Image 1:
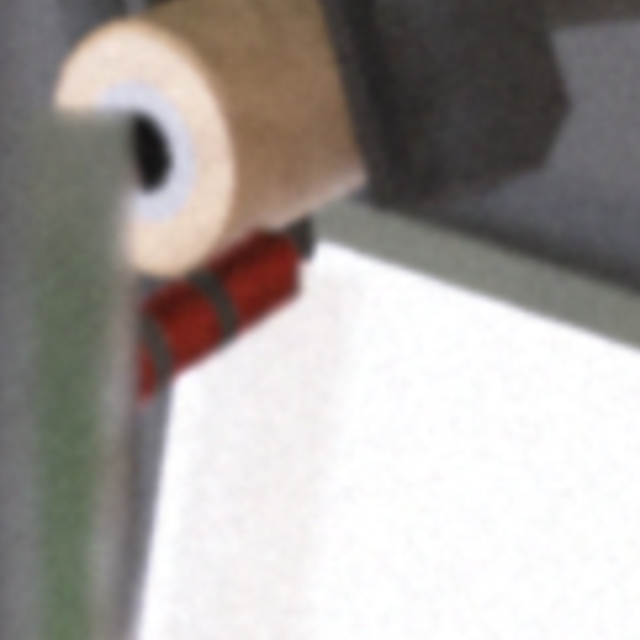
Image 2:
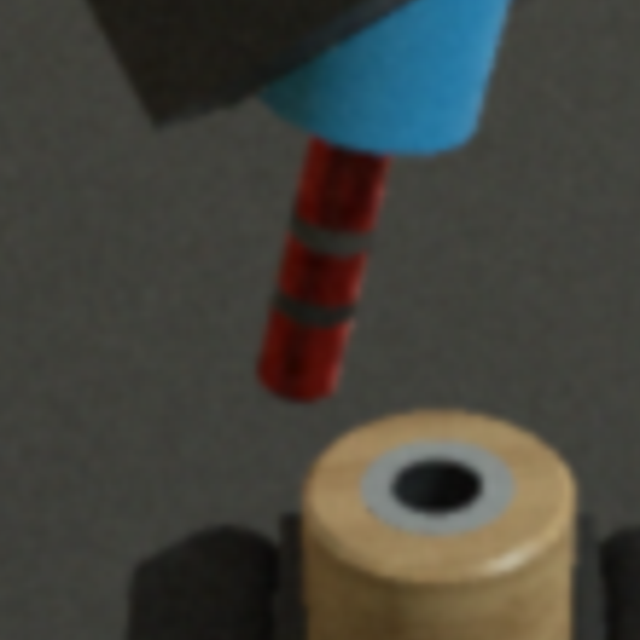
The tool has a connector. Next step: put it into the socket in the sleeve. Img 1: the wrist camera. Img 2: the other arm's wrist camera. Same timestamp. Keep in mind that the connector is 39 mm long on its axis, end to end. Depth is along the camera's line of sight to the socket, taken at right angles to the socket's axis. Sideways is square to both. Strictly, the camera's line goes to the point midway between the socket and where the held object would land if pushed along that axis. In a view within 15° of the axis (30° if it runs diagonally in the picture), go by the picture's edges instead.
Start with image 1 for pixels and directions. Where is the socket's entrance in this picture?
[141, 150]
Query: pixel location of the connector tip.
[284, 258]
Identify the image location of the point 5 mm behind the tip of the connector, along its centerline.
[196, 316]
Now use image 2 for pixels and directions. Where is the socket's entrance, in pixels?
[437, 487]
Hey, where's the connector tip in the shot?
[292, 388]
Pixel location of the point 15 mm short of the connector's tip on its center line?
[367, 75]
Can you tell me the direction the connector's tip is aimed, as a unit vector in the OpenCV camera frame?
[-0.21, 0.80, 0.57]
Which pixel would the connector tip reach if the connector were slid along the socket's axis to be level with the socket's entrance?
[293, 397]
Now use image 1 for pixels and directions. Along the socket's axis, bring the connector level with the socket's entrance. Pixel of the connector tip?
[291, 255]
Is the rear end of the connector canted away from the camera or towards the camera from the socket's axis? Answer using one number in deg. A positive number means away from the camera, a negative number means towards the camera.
+14
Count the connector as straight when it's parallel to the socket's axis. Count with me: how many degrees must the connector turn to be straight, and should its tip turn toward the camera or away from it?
14 degrees, away from the camera.
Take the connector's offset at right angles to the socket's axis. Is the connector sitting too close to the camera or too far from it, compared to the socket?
Too close
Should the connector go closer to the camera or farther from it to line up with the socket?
Farther
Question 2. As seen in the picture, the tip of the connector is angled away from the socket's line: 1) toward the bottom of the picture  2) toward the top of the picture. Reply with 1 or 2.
2
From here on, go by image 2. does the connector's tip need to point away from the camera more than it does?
yes
